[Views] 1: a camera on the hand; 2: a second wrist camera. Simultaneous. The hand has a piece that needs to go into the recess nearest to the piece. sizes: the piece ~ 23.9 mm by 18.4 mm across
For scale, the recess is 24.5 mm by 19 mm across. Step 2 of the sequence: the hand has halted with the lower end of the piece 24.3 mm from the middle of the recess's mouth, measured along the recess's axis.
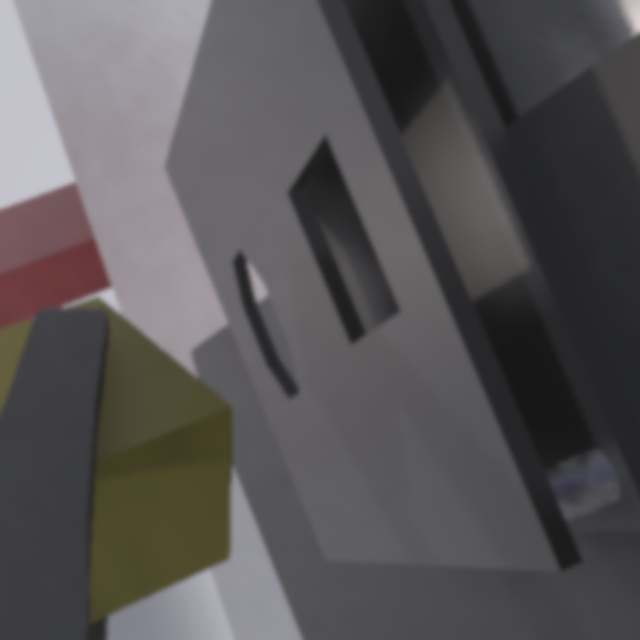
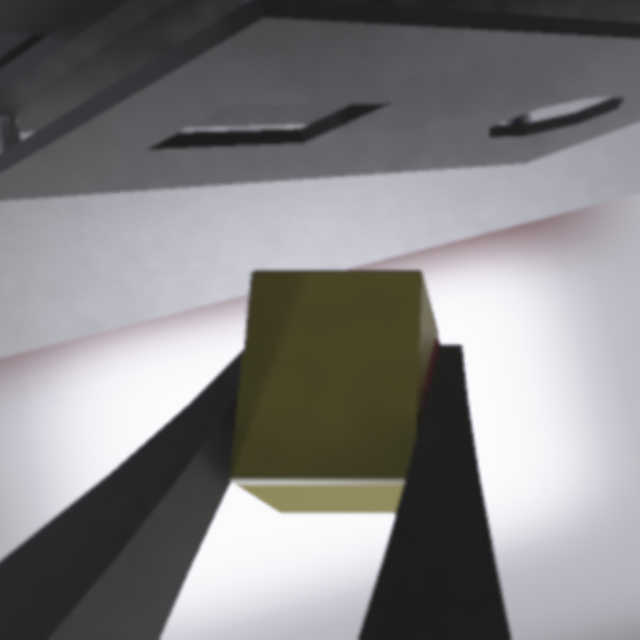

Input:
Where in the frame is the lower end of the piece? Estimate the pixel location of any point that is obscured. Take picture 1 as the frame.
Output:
[165, 423]
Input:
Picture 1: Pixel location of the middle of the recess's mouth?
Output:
[339, 247]
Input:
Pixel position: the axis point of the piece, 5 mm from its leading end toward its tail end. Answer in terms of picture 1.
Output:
[123, 440]
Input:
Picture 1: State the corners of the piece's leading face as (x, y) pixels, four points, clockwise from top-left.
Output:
[101, 295], [235, 405], [232, 557], [107, 438]
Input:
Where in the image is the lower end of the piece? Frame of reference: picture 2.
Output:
[353, 301]
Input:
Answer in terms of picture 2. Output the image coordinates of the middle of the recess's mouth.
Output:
[271, 126]
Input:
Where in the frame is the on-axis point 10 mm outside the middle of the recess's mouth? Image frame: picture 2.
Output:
[287, 203]
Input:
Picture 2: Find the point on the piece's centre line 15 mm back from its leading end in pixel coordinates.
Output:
[344, 431]
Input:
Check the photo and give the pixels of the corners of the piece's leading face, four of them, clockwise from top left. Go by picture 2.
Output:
[251, 268], [422, 268], [439, 328], [293, 328]
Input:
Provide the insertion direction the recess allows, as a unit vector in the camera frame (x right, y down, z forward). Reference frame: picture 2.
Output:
[-0.23, -0.96, 0.14]
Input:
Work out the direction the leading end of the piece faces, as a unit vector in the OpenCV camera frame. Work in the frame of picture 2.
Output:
[0.00, -0.92, 0.40]
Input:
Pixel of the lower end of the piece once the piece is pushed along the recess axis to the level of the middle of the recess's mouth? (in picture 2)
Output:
[310, 101]
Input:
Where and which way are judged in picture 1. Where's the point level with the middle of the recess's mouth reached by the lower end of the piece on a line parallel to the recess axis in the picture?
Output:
[381, 336]
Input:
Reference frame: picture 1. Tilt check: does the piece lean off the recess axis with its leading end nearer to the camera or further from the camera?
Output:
Further
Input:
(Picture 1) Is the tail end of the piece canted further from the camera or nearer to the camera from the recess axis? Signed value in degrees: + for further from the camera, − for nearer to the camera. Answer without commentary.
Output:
-20
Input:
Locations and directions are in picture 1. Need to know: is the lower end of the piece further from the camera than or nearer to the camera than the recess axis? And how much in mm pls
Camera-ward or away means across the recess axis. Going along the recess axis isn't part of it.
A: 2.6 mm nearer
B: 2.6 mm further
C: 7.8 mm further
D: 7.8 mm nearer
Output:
A
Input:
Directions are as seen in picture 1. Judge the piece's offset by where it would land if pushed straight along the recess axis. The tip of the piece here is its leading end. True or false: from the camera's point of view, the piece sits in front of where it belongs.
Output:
True
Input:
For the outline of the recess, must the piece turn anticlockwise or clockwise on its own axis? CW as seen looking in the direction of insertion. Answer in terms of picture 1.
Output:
Anticlockwise
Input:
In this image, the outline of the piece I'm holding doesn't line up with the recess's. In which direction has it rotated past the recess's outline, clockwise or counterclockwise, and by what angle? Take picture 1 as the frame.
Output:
Clockwise, 44°.
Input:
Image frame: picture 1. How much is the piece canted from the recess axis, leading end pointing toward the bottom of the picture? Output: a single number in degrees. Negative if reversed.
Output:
1
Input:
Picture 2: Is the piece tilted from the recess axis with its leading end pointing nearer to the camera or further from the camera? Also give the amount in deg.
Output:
14° further
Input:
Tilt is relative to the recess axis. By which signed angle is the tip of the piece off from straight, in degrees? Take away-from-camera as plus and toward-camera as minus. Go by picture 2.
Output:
+14°
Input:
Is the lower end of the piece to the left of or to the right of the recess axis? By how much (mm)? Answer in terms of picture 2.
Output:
5.3 mm right
